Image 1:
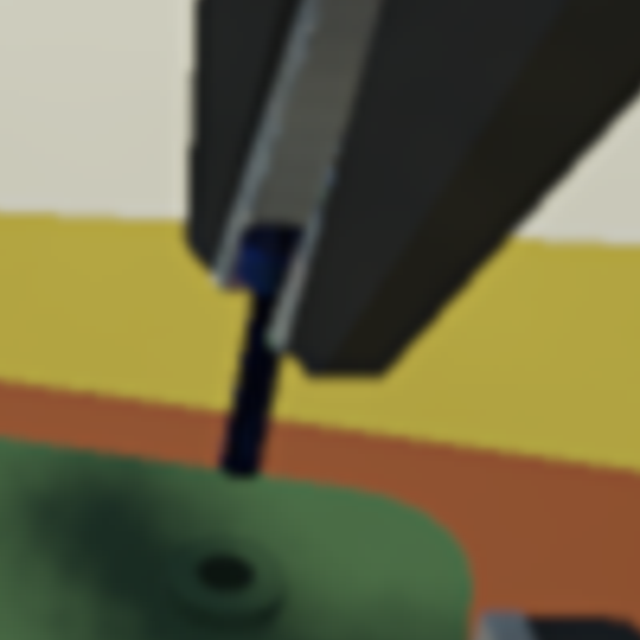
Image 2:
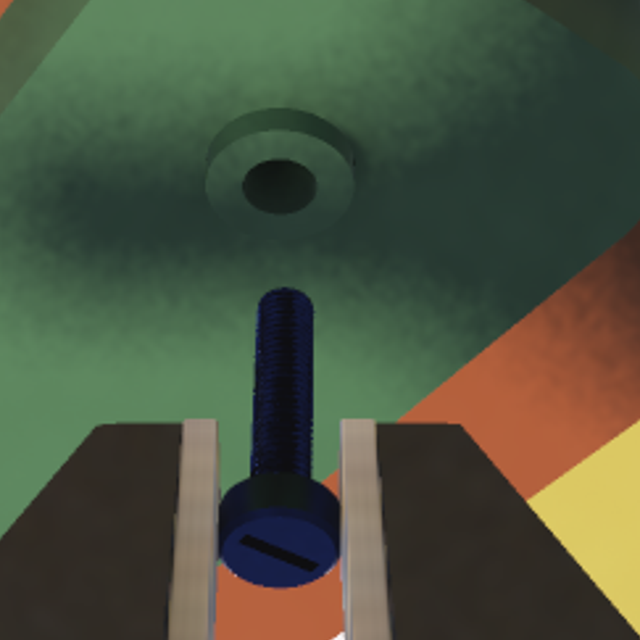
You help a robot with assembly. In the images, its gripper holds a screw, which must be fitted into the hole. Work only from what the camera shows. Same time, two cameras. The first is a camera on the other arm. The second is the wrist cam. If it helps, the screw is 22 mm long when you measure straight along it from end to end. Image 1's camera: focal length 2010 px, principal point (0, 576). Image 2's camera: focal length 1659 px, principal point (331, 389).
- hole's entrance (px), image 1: (226, 572)
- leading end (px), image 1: (239, 469)
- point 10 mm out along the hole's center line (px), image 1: (237, 483)
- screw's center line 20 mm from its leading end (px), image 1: (280, 261)
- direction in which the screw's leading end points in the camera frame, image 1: [-0.09, 0.80, 0.60]
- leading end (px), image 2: (285, 307)
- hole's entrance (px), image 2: (279, 187)
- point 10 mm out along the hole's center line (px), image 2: (278, 284)
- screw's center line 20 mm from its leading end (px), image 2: (279, 528)
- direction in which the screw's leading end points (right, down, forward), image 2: [0.00, -0.71, 0.70]
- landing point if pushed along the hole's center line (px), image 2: (286, 190)
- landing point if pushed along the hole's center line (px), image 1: (226, 576)
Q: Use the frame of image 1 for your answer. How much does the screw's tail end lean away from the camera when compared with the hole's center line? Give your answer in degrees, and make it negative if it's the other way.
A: 3
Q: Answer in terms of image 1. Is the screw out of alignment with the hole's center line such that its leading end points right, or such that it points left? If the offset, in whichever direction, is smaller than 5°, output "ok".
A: ok
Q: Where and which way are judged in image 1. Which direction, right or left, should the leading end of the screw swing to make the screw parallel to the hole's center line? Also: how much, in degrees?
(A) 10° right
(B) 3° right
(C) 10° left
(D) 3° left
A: B
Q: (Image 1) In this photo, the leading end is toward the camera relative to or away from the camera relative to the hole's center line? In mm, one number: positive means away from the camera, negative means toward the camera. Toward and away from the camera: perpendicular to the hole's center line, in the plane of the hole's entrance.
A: -1
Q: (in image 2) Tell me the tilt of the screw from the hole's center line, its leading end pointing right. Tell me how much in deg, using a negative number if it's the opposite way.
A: 1
